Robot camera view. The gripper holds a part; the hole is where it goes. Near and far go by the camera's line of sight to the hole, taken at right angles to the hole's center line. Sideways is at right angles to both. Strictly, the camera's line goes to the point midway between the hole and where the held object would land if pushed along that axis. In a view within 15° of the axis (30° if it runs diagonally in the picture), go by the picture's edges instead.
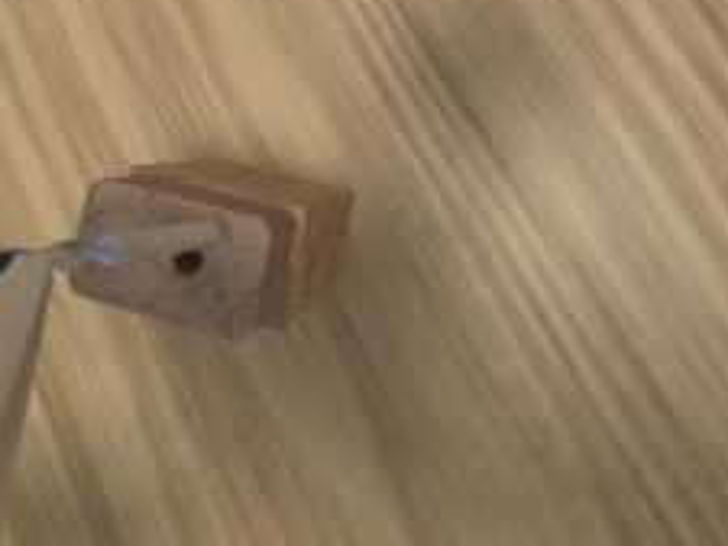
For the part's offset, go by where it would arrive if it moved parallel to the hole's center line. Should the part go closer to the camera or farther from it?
Farther

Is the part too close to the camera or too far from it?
Too close

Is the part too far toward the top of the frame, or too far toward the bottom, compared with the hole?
Too far toward the top

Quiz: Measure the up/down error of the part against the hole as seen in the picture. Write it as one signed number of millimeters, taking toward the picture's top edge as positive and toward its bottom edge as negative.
+3.7 mm

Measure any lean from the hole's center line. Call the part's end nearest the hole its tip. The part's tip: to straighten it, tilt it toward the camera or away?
Away, by 15°.

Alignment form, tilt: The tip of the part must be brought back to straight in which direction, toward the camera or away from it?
The tip must be brought back 15° away from the camera.

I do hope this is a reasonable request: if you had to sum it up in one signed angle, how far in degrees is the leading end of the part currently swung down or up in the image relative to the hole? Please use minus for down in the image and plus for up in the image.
-5°
